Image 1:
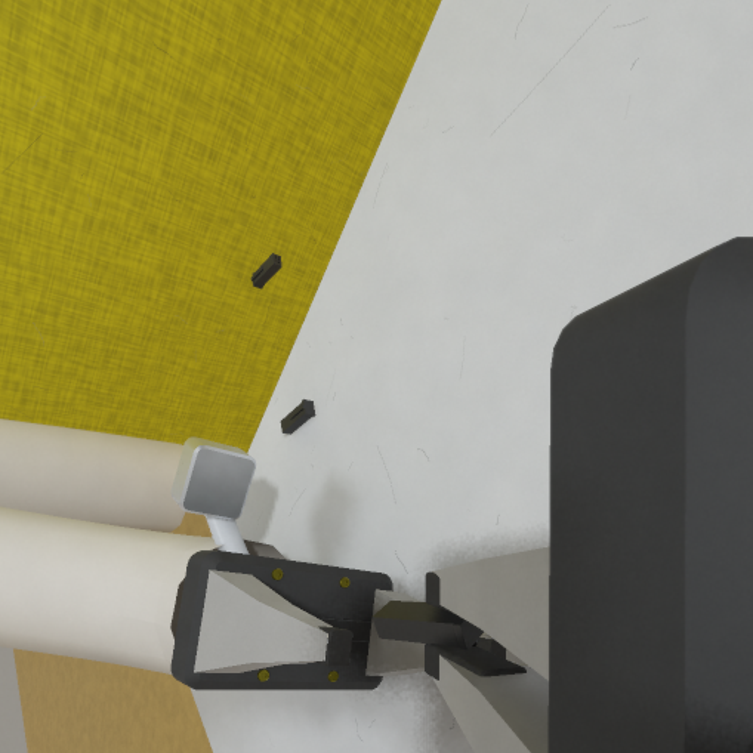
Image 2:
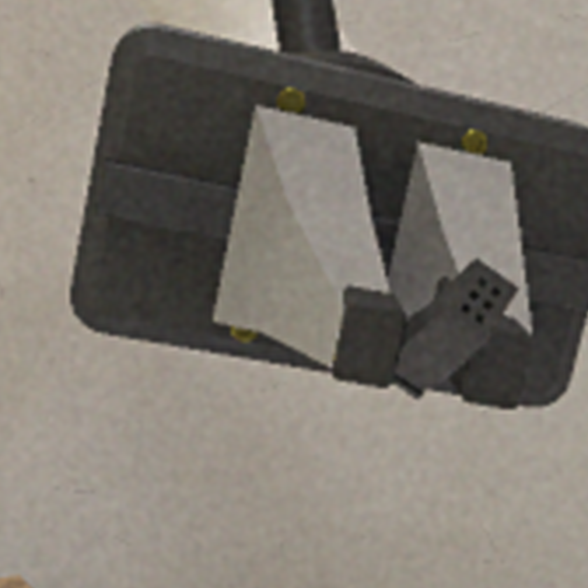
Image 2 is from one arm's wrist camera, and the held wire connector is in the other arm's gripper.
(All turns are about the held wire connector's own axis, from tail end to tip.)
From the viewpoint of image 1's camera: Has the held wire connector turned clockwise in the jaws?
No
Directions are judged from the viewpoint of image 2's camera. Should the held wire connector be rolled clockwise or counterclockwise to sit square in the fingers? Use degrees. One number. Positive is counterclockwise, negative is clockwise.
+24.6
